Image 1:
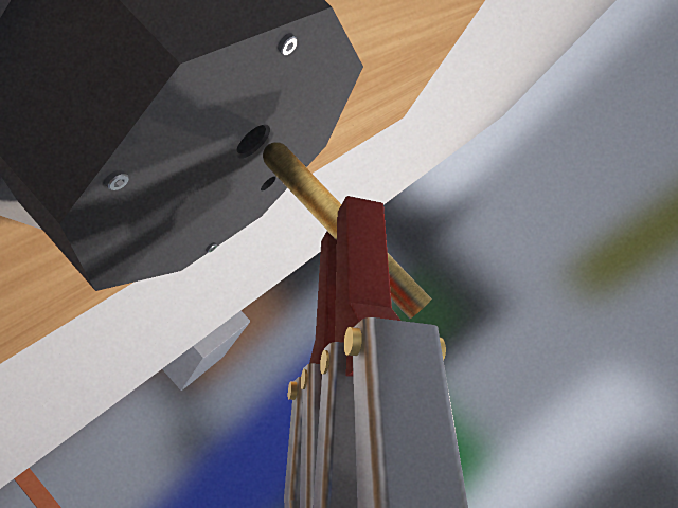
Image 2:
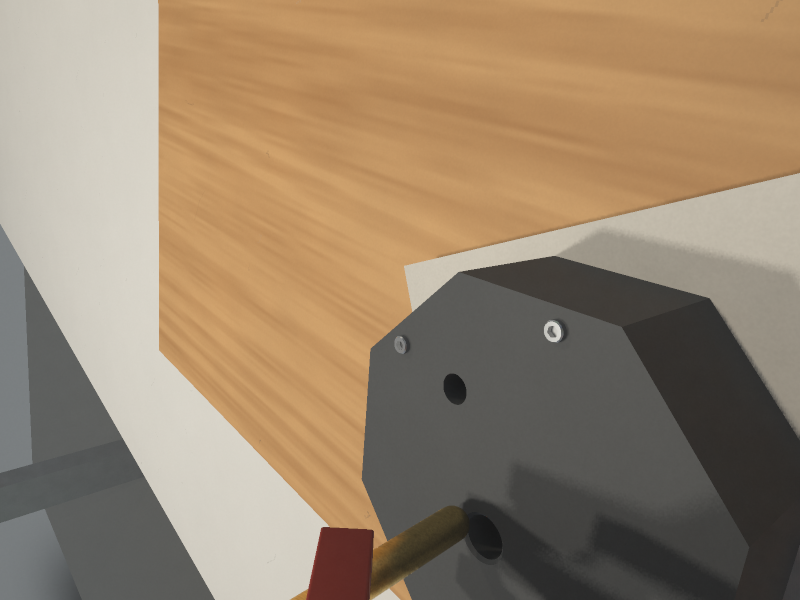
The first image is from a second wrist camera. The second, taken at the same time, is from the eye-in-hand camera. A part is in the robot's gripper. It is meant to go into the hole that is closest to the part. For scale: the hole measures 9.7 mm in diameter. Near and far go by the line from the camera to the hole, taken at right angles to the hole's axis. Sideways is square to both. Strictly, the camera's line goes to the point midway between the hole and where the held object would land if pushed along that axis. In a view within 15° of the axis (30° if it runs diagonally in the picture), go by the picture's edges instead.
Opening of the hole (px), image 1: (253,141)
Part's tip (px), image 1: (267,146)
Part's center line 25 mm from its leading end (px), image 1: (330,213)
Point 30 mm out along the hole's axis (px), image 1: (333,226)
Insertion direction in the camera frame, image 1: [-0.68, -0.72, 0.09]
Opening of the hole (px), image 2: (482,538)
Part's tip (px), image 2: (463,516)
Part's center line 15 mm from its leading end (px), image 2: (413,548)
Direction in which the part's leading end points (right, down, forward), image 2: [0.73, -0.19, 0.66]
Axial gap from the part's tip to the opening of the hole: 1.5 mm
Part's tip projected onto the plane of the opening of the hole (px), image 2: (468,514)
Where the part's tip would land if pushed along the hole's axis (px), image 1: (264,142)
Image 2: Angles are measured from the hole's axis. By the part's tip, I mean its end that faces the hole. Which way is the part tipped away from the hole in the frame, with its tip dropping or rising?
rising
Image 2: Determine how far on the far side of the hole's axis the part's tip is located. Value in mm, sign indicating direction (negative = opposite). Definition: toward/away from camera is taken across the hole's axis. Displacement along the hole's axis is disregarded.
0.3
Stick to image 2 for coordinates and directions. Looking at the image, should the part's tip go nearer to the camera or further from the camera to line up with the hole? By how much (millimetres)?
0.3 mm nearer
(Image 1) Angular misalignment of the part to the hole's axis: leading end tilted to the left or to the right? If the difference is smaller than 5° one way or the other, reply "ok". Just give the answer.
ok
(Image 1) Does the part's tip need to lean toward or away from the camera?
It needs to lean toward the camera.
